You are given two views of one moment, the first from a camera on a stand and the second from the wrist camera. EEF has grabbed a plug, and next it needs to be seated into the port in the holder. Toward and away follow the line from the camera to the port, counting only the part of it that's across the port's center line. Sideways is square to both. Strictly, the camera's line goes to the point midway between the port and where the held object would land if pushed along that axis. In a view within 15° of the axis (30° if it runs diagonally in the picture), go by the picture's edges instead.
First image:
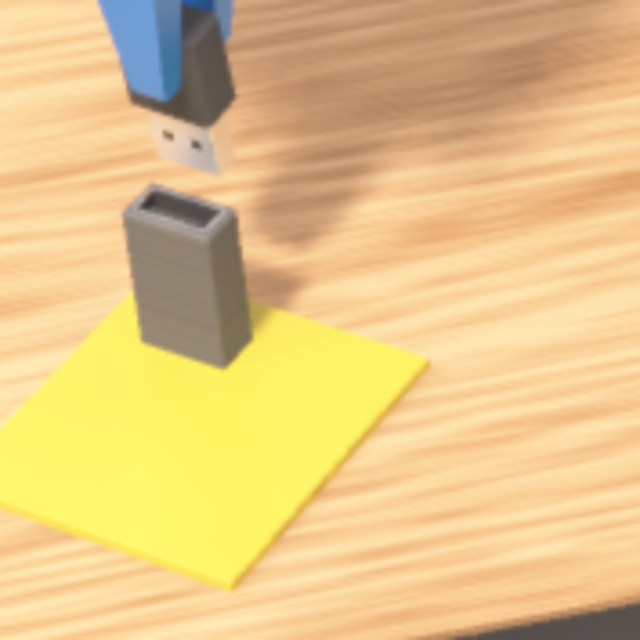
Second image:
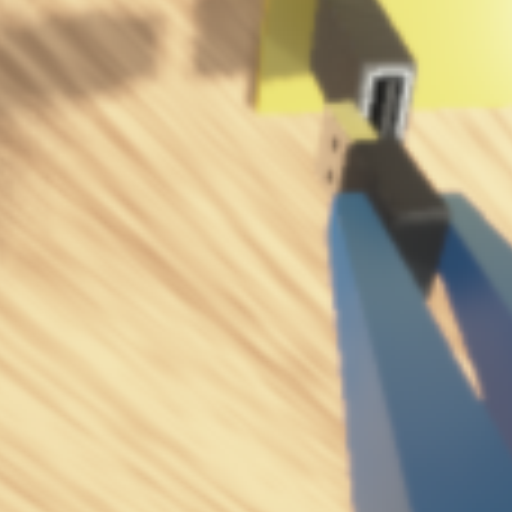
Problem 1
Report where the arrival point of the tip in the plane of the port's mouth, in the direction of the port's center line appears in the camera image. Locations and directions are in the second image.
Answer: (327,124)

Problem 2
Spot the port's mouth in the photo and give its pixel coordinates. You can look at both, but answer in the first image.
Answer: (178,209)

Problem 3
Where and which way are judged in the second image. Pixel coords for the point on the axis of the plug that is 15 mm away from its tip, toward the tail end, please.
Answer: (372,197)

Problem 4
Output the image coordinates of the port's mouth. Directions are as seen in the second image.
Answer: (384,112)

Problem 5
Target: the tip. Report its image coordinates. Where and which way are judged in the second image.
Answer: (332,137)

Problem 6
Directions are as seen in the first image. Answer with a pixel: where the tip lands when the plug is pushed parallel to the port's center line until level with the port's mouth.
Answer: (198,175)

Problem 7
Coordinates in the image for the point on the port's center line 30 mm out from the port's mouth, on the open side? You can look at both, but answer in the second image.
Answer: (447,236)

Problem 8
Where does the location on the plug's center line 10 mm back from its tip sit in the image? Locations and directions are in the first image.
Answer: (185,110)

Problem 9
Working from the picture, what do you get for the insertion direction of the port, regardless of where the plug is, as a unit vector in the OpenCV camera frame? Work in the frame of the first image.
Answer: [0.10, 0.74, 0.67]

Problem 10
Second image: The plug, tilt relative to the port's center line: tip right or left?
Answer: left

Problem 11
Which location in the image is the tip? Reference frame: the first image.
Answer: (196,157)

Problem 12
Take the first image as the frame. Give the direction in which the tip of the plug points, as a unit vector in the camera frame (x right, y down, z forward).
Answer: [0.17, 0.66, 0.74]

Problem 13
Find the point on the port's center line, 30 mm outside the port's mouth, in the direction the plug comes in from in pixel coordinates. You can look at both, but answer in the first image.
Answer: (157,51)

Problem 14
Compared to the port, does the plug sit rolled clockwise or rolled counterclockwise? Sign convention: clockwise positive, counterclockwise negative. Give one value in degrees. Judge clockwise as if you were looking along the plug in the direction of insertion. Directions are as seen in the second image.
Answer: 1

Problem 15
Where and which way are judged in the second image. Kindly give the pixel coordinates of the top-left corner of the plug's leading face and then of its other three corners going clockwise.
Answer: (324,102), (353,100), (340,170), (312,173)
